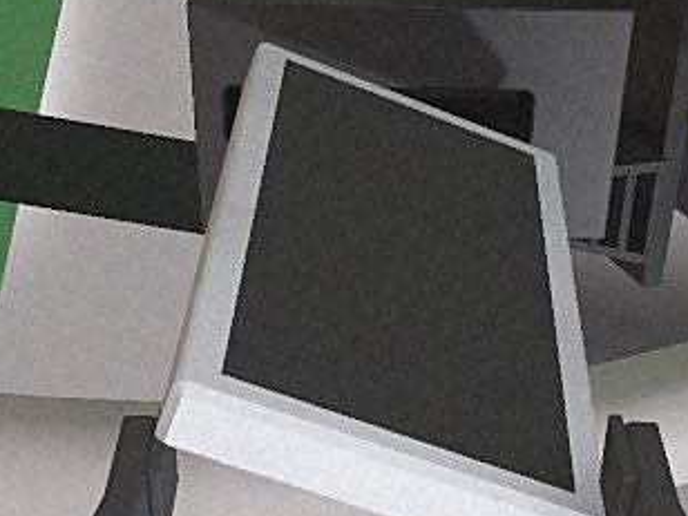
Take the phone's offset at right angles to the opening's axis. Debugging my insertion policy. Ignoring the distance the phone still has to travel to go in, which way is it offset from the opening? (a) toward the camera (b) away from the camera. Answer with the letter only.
a
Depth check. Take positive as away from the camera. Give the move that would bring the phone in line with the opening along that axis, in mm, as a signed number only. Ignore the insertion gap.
+5.2
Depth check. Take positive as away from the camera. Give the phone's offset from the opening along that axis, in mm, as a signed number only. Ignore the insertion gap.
-5.2
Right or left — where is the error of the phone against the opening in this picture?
Right
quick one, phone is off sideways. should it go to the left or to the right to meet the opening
to the left
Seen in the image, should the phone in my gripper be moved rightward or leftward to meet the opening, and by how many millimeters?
Leftward, 4.8 mm
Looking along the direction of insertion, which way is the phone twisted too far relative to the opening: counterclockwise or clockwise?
clockwise
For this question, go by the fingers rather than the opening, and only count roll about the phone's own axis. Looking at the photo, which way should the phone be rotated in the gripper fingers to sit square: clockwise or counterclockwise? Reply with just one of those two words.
counterclockwise
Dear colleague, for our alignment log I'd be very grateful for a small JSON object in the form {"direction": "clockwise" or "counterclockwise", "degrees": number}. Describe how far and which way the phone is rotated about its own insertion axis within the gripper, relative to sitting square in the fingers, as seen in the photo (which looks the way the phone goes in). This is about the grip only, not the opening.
{"direction": "clockwise", "degrees": 21}
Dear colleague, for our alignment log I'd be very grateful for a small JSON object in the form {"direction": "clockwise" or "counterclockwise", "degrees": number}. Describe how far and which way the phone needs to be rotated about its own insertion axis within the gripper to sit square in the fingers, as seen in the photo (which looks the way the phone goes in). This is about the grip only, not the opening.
{"direction": "counterclockwise", "degrees": 21}
